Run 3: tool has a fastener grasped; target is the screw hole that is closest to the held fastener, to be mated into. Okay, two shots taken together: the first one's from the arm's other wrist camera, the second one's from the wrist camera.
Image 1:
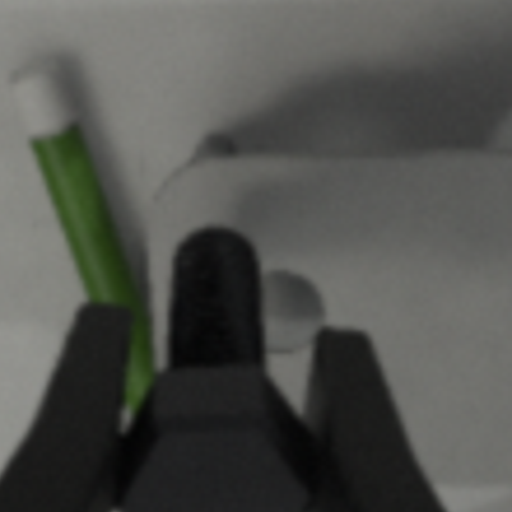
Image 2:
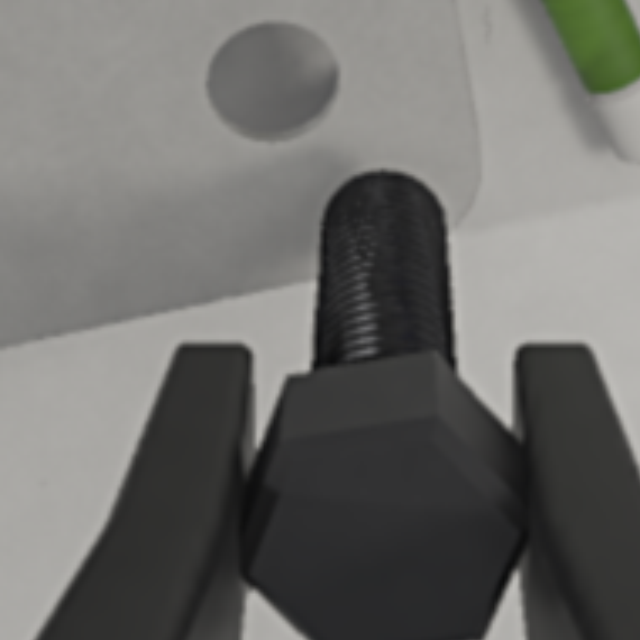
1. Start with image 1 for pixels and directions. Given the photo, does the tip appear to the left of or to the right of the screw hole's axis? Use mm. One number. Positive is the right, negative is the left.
-8.5
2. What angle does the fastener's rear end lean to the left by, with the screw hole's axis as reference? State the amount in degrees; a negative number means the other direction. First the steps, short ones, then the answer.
Tip at [215, 264]
30 mm back along its center line: [215, 406]
If it were straight, that would be at [177, 372]
The difference has a component of 45.1 px to the right
At about 10.96 px/mm, that's 45.1 / 10.96 = 4.1 mm
Its rear end leans asin(4.1 / 30) = 8° that way, so its tip points to the left
So: -8
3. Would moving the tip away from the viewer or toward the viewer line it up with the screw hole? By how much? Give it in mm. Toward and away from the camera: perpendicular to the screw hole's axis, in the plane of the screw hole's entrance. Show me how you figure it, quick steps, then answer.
Image 1: tip at [215, 264], screw hole at [280, 312]
Image 2: tip at [383, 225], screw hole at [273, 82]
Let g be the gap along the axis, d the offset away from image 1's camera, and s the offset to the right in image 1
s ≈ -8.5 mm
In image 1 it looks -3.7 mm out along the axis: 0.36 g + 0.93 d + 0.06 s = -3.7
In image 2 it looks 12.3 mm out along the axis: 0.45 g - 0.86 d - 0.23 s = 12.3
Solving: g = 9.4 mm, d = -7.1 mm
So: 7.1 mm away
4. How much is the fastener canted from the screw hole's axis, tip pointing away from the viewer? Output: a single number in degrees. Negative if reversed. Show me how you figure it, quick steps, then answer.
Tip at [215, 264]
30 mm back along its center line: [215, 406]
If it were straight, that would be at [177, 372]
The difference has a component of 25.1 px away from the viewer
At about 10.03 px/mm, that's 25.1 / 10.03 = 2.5 mm
Its rear end leans asin(2.5 / 30) = 5° that way, so its tip points toward the viewer
So: -5
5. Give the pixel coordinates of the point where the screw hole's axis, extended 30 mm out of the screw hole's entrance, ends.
[257, 421]
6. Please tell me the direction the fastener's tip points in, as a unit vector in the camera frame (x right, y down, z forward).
[0.00, -0.38, 0.92]
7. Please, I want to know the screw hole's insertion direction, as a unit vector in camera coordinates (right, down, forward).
[0.11, -0.27, 0.96]
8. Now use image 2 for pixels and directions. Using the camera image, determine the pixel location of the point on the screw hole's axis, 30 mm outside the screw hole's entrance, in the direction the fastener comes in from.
[309, 283]
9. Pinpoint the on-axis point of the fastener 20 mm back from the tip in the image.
[384, 347]
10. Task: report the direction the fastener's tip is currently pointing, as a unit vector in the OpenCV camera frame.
[0.00, -0.38, 0.92]
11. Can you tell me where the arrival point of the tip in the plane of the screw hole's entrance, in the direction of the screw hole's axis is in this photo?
[369, 167]
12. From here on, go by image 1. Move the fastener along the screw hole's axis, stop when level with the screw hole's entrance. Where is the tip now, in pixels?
[225, 238]
